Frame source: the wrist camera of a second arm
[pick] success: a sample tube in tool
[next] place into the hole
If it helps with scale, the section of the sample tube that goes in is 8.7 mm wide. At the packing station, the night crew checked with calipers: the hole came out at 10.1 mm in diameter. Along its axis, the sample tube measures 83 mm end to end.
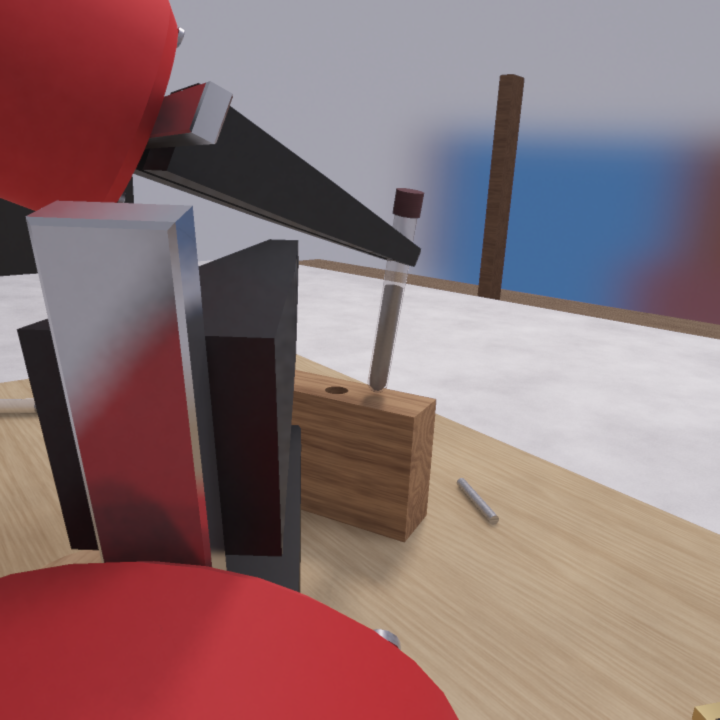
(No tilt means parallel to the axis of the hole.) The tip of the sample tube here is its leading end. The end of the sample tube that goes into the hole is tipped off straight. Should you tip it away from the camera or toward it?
toward
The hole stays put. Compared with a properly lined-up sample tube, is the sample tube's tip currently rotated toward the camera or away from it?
The tip is rotated 7° away from the camera.
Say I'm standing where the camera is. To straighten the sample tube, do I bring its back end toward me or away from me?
Away
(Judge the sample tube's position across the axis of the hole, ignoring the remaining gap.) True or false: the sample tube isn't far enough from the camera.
True
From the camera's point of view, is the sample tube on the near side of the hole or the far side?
The near side.
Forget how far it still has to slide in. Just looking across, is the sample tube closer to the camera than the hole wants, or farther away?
closer
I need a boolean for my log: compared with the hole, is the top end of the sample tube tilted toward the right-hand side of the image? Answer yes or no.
yes
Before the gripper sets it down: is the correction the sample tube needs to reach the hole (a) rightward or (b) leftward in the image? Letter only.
b
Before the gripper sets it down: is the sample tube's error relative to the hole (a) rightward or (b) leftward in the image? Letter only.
a
